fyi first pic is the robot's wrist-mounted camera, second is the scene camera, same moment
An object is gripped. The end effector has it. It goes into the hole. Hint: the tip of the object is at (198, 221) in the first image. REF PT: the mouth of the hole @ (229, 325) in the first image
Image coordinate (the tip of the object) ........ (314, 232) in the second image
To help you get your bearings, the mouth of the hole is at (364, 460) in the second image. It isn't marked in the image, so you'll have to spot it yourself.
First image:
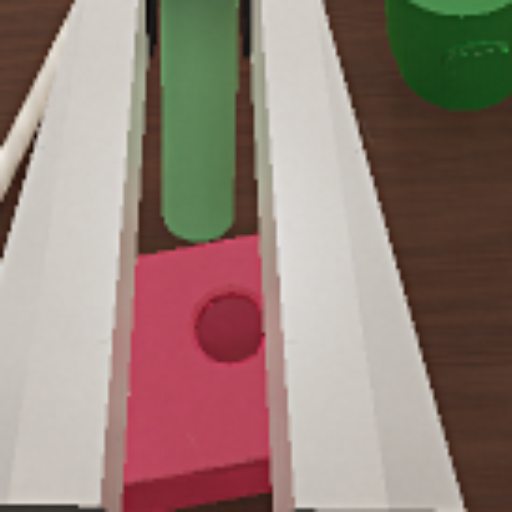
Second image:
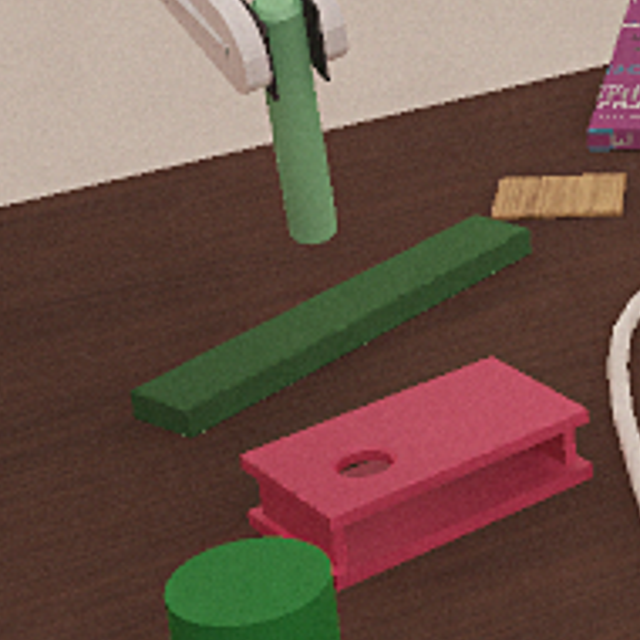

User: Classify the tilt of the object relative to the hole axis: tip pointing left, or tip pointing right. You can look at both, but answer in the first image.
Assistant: Left
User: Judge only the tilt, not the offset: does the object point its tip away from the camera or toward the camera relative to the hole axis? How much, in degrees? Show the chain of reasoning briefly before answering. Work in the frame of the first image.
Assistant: Tip at (198, 221)
30 mm back along its center line: (199, 60)
If it were straight, that would be at (162, 117)
The difference has a component of 48.7 px away from the camera
At about 6.46 px/mm, that's 48.7 / 6.46 = 7.5 mm
Its top leans asin(7.5 / 30) = 14° that way, so its tip points toward the camera
So: 14° toward
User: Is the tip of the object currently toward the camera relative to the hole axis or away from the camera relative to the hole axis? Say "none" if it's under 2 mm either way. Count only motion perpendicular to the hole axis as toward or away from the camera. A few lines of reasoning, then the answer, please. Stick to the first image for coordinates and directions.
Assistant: The first image: tip at (198, 221), hole at (229, 325)
The second image: tip at (314, 232), hole at (364, 460)
Let g be the gap along the axis, d the offset away from the first image's camera, and s the offset to the right in the first image
s ≈ 0.7 mm
In the first image it looks 14.8 mm out along the axis: 0.39 g + 0.92 d = 14.8
In the second image it looks 50.7 mm out along the axis: 0.88 g - 0.37 d - 0.3 s = 50.7
Solving: g = 54.8 mm, d = -7.2 mm
So: Toward
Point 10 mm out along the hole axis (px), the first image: (221, 302)
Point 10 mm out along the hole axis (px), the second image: (359, 421)
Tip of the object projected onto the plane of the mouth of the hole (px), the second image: (340, 453)
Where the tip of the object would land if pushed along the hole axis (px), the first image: (246, 360)
